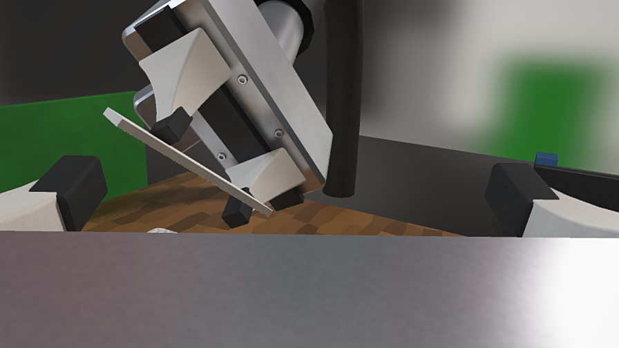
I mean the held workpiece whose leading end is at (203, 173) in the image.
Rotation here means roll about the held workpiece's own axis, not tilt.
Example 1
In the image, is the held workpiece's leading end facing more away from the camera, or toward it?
toward
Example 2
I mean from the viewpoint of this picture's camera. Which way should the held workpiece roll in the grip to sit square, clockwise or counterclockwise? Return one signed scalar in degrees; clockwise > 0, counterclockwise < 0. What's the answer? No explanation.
17
